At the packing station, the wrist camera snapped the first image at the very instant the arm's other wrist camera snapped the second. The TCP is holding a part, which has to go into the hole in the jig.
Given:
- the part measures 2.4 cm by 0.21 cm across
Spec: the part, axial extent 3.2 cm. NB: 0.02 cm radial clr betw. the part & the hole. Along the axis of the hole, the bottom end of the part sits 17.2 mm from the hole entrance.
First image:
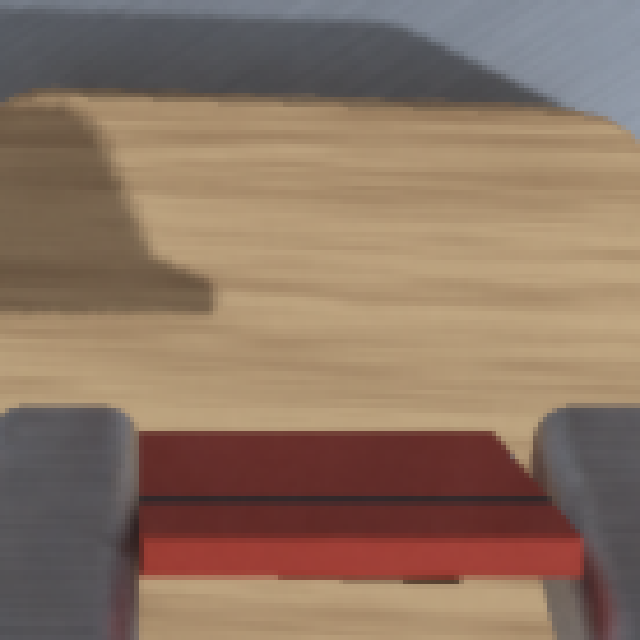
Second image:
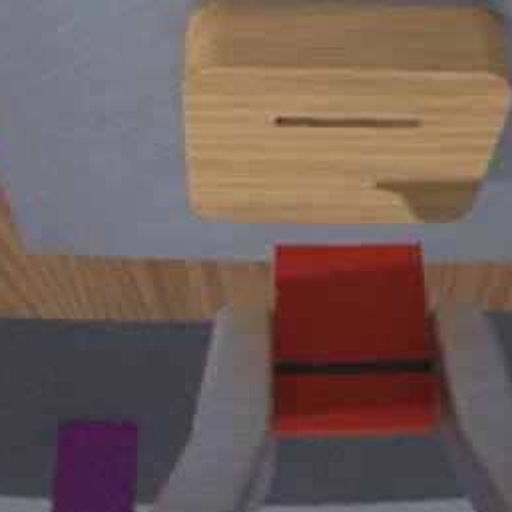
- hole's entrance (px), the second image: (349, 123)
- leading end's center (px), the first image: (316, 447)
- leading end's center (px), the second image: (348, 247)
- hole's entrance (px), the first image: (296, 561)
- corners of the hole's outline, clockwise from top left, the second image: (275, 117), (423, 119), (421, 128), (275, 126)
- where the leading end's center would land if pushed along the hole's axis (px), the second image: (343, 161)

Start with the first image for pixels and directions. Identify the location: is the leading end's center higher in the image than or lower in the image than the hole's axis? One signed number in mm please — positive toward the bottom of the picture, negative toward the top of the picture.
-11.3

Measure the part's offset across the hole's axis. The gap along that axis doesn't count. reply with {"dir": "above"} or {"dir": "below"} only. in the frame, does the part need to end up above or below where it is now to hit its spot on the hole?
{"dir": "below"}
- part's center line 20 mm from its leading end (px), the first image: (342, 510)

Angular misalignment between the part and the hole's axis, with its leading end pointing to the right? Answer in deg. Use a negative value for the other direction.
0.0
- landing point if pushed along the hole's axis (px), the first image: (299, 405)

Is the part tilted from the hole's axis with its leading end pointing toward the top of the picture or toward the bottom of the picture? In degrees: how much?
0.0 degrees

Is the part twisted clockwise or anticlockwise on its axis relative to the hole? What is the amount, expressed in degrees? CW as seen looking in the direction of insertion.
2.0 degrees anticlockwise
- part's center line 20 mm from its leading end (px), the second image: (353, 359)
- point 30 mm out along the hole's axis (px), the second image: (358, 286)
